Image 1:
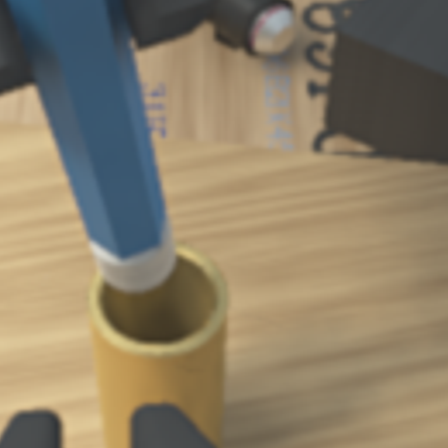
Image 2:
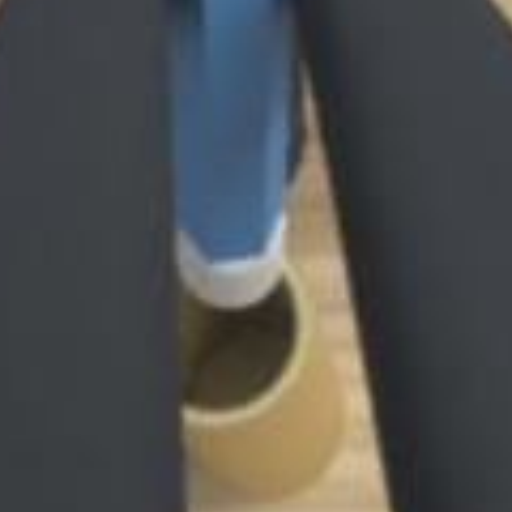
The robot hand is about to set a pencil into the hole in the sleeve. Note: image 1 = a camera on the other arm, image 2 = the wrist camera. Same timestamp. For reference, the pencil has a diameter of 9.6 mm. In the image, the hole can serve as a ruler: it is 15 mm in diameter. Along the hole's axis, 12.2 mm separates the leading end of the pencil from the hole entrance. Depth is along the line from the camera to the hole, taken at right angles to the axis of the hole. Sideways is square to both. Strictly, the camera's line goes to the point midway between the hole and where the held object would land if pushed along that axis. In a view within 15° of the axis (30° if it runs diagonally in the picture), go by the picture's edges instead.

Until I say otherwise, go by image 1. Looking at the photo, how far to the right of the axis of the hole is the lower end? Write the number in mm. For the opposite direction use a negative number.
-2.3
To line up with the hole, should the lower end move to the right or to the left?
right
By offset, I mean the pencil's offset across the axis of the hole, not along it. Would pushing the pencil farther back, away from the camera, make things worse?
No
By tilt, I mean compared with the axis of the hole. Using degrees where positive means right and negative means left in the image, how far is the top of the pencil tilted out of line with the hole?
-5°
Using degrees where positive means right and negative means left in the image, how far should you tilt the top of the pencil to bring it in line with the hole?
5°
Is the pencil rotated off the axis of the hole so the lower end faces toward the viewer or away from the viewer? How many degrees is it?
away, 10°
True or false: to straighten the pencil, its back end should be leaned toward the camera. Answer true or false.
false
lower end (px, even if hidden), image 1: [137, 258]
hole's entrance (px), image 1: [157, 294]
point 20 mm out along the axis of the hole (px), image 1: [153, 197]
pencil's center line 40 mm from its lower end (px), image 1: [84, 67]
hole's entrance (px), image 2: [217, 323]
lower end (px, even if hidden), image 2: [230, 259]
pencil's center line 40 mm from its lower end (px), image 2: [229, 31]
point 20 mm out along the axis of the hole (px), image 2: [187, 267]
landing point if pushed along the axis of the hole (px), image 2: [246, 293]
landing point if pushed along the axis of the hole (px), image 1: [140, 314]
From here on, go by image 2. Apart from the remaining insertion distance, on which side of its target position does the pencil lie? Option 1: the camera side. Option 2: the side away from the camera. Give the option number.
2
